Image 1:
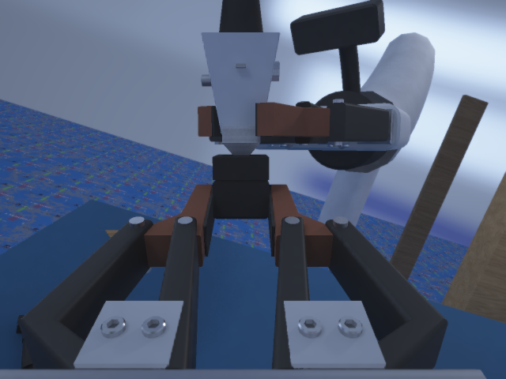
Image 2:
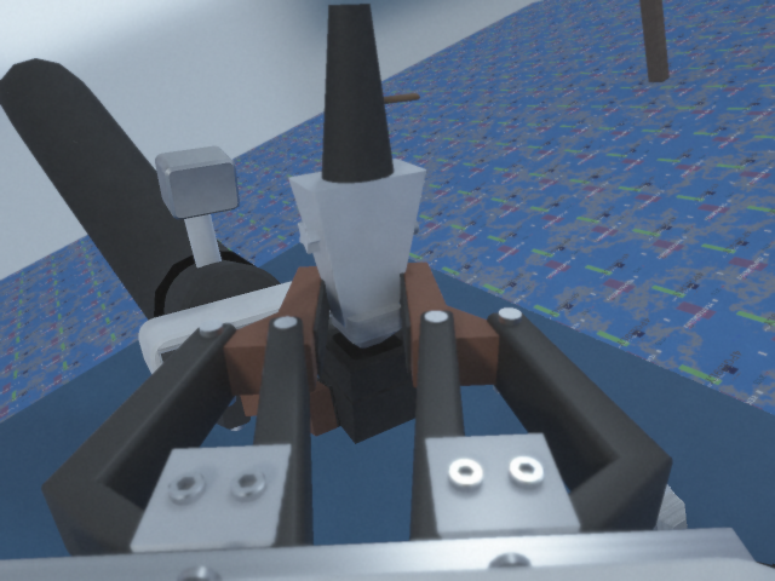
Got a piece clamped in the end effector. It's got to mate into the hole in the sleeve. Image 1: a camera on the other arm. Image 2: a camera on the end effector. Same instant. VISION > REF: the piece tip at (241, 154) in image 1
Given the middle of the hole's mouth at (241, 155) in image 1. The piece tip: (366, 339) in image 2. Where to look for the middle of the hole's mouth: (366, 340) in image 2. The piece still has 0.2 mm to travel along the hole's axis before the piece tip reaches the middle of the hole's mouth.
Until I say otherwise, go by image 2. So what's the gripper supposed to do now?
It's lined up and straight, so guide it straight in.

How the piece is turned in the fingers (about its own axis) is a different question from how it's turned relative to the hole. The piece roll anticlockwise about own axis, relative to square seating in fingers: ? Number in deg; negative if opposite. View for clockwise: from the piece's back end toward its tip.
29
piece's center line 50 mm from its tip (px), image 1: (241, 23)
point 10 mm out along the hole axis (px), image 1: (241, 129)
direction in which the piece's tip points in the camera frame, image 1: [0.00, 0.99, 0.12]
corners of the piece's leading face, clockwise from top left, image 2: (349, 337), (371, 330), (384, 341), (361, 349)
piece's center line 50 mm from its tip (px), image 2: (357, 151)
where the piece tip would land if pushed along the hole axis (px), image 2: (366, 340)
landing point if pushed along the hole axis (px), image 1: (241, 155)
